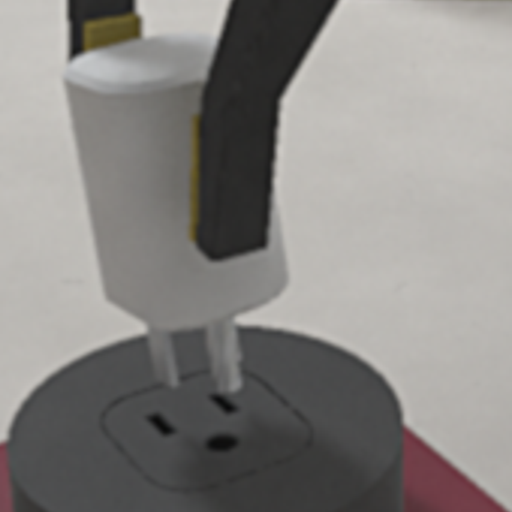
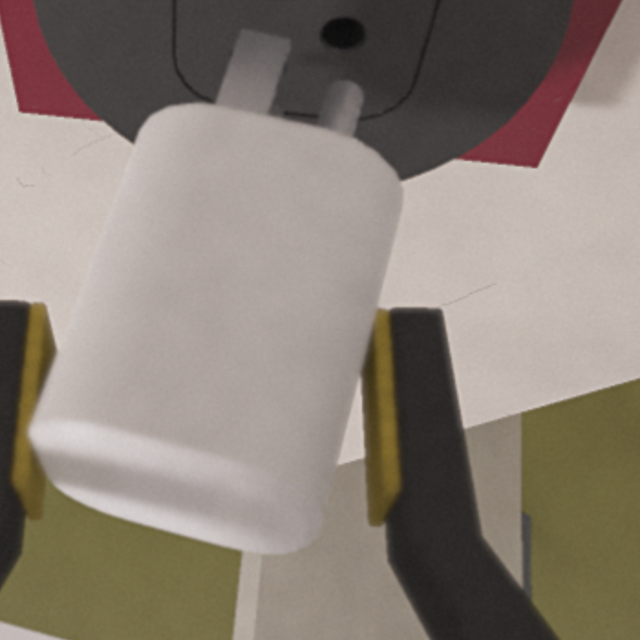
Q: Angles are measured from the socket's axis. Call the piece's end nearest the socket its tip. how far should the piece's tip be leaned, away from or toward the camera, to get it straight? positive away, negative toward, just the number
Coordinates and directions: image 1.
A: +7°
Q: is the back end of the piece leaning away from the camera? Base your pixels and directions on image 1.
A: yes
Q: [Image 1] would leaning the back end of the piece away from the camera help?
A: no
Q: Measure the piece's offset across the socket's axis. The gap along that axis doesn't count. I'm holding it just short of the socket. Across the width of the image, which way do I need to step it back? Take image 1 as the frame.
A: To the left.
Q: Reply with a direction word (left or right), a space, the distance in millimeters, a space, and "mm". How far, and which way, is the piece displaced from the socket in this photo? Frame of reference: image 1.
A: right 1.5 mm
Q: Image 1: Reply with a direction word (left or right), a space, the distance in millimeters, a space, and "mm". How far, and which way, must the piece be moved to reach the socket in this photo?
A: left 1.5 mm
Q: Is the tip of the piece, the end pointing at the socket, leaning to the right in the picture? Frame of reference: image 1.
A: Yes
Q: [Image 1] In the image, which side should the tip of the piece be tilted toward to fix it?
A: Left
